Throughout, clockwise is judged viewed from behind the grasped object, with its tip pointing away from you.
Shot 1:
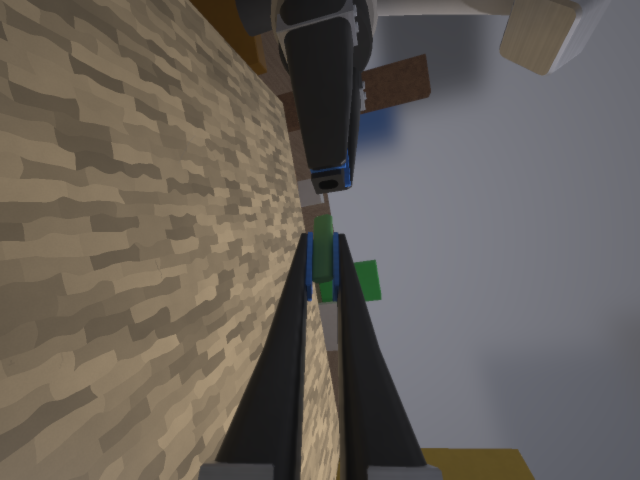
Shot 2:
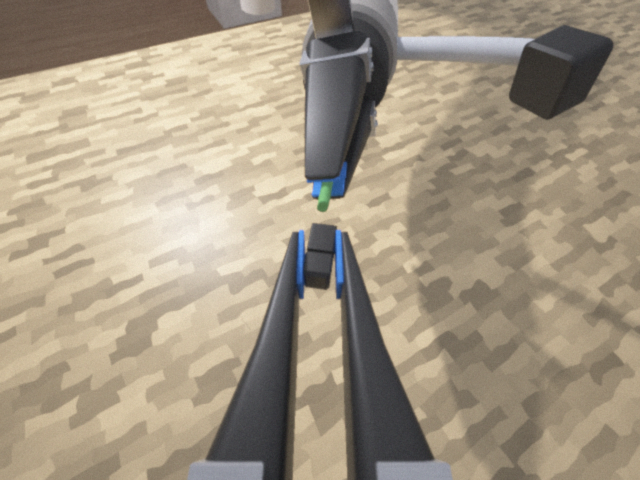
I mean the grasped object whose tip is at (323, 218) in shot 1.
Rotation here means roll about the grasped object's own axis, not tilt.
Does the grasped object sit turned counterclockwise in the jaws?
Yes
